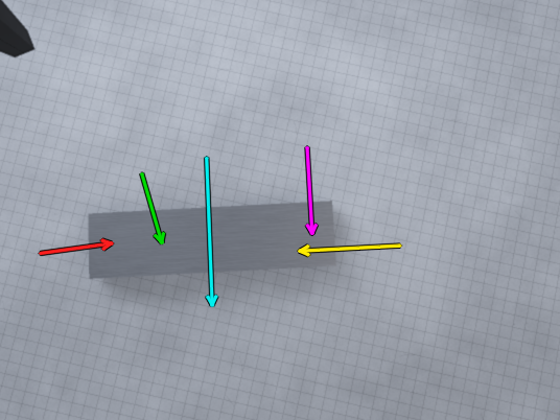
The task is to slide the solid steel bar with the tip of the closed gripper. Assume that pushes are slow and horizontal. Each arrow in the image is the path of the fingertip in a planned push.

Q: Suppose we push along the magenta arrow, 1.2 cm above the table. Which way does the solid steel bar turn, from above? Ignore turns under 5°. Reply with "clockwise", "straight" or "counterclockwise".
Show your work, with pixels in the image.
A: The push goes from (307, 147) to (312, 233).
In the image, it goes mostly down.
The center of mass is at (213, 239).
The push's line passes right of the center of mass.
Pushing down, right of the center of mass, turns it clockwise.
Answer: clockwise
